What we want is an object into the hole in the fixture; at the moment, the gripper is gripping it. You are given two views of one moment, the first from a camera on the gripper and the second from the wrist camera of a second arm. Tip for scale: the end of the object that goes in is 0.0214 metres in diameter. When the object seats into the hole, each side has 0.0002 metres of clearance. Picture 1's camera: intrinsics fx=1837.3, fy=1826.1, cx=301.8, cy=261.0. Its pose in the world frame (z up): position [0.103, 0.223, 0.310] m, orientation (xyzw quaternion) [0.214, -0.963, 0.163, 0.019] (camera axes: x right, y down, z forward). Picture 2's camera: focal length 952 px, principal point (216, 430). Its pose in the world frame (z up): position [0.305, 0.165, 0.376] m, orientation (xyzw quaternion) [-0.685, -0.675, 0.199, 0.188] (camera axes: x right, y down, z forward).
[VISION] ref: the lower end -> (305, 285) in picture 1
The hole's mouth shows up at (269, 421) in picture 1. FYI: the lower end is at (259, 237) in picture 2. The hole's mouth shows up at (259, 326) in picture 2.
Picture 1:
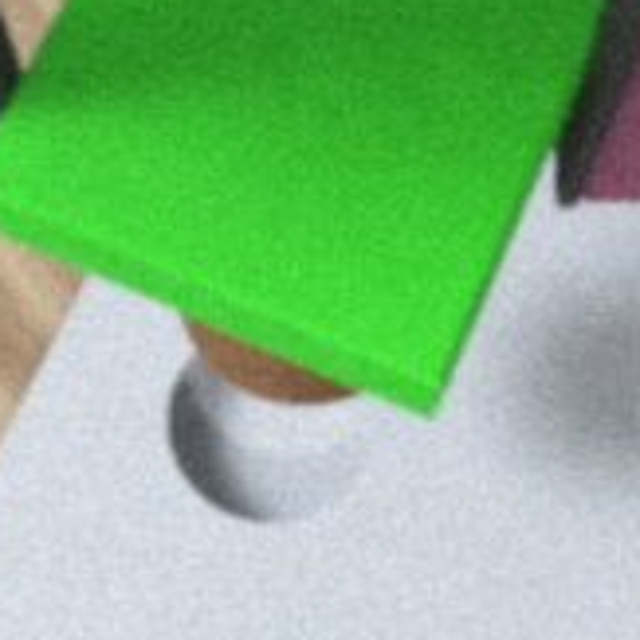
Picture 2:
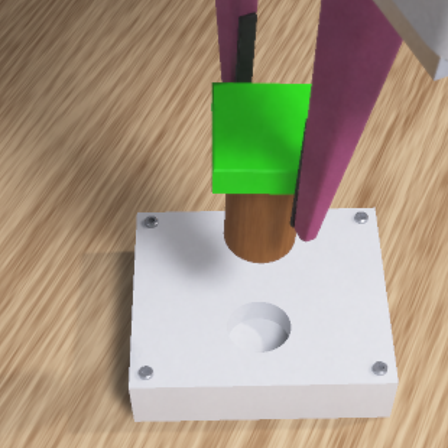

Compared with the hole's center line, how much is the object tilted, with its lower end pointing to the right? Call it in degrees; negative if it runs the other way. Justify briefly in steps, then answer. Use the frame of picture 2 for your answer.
Lower end at (259, 237)
30 mm back along its center line: (267, 167)
If it were straight, that would be at (261, 159)
The difference has a component of 5.8 px to the right
At about 3.71 px/mm, that's 5.8 / 3.71 = 1.6 mm
Its upper end leans asin(1.6 / 30) = 3° that way, so its lower end points to the left
Final answer: -3

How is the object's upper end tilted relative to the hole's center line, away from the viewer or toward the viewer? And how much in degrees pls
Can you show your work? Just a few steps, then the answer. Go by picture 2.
Lower end at (259, 237)
30 mm back along its center line: (267, 167)
If it were straight, that would be at (261, 159)
The difference has a component of 7.2 px toward the viewer
At about 2.6 px/mm, that's 7.2 / 2.6 = 2.8 mm
Its upper end leans asin(2.8 / 30) = 5° that way, so its lower end points away from the viewer
Final answer: 5° toward
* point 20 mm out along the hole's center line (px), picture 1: (288, 374)
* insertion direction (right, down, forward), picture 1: [-0.11, 0.31, 0.95]
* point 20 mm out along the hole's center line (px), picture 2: (260, 287)
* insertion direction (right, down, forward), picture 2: [0.02, 0.53, 0.85]
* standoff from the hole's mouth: 44.7 mm
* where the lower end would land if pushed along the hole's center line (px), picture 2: (256, 330)
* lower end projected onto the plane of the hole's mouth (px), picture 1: (259, 408)
